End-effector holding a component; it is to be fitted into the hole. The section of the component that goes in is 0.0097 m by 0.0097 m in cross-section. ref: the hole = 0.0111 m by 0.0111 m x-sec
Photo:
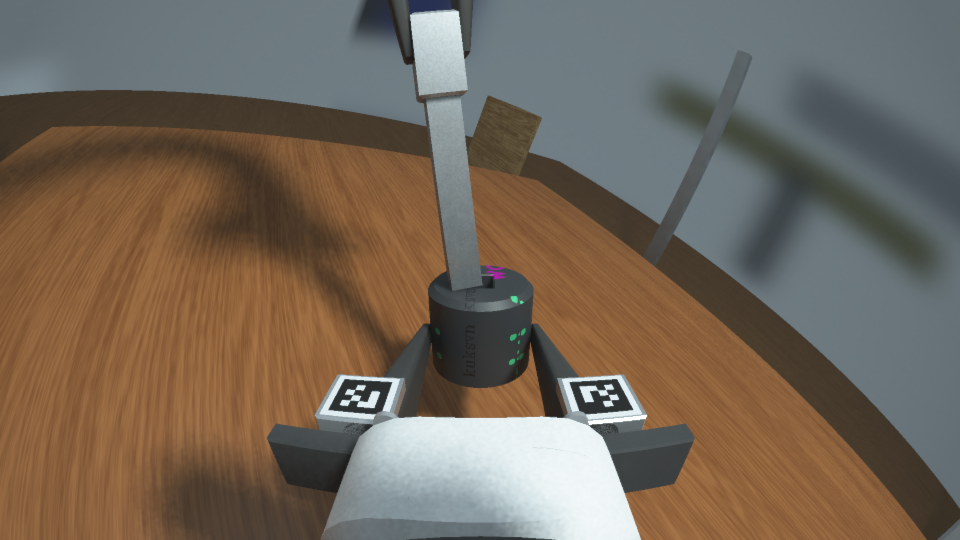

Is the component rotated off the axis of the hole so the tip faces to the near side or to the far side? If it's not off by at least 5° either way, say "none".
none
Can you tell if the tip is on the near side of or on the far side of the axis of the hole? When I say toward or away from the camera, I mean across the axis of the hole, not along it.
near side
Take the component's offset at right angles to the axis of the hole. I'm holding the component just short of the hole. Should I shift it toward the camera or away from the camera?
I should shift it away from the camera.
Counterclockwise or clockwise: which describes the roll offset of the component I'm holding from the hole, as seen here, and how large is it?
Counterclockwise, 13.5°.
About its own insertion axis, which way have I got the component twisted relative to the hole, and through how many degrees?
Counterclockwise, through 13.5 degrees.
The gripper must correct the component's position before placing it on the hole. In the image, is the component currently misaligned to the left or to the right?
To the left
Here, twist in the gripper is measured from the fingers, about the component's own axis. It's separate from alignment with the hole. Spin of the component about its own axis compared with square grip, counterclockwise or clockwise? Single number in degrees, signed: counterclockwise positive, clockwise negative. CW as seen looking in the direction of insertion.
0.0
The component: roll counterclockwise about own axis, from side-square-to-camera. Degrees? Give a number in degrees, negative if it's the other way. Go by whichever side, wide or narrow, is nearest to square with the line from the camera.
7.5
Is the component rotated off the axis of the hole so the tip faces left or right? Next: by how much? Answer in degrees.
6.2° right
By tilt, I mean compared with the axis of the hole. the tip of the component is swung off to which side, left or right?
right
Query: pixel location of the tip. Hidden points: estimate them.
(464, 282)
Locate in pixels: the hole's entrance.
(476, 280)
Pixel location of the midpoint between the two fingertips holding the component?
(436, 59)
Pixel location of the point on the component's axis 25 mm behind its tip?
(454, 207)
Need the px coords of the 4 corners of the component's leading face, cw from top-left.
(448, 280), (476, 274), (482, 285), (452, 290)
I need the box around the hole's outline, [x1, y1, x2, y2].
[459, 274, 493, 287]
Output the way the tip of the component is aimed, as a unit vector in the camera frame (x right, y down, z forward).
[0.11, 0.93, 0.35]
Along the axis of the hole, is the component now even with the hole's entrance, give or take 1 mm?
yes
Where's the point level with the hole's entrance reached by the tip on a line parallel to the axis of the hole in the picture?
(464, 284)
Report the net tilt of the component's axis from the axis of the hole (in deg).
6.2
